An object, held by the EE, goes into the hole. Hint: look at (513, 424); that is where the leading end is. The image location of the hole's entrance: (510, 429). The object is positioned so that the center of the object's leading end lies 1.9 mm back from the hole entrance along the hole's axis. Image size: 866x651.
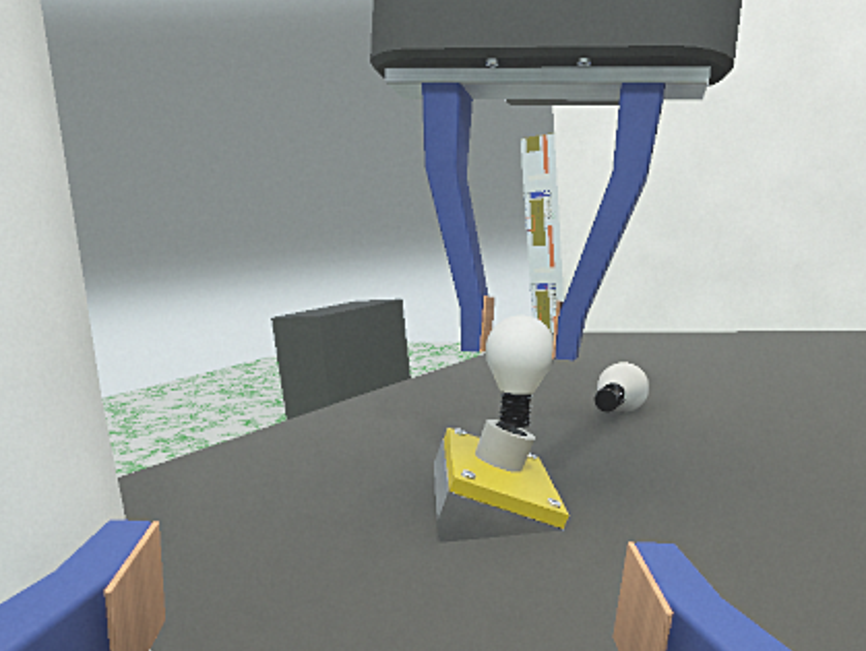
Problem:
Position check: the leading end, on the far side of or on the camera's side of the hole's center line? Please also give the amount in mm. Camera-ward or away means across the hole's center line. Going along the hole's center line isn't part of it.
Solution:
Unclear from this view: somewhere between 7 mm to the camera's side and 12 mm to the far side. I'd look again from closer, or from another side.

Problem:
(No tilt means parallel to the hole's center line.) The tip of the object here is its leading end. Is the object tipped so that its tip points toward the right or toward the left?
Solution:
Its tip points toward the right.

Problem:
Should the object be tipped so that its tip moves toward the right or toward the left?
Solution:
Its tip should move toward the left.
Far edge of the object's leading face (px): (514, 422)
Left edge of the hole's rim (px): (494, 422)
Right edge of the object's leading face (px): (529, 426)
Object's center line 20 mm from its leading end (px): (518, 377)
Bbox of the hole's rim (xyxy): [494, 422, 527, 436]
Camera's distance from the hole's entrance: 32.9 cm
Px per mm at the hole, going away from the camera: 0.5
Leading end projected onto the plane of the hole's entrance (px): (512, 429)
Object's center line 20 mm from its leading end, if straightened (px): (531, 380)
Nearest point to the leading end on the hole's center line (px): (512, 425)
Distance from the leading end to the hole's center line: 1 mm
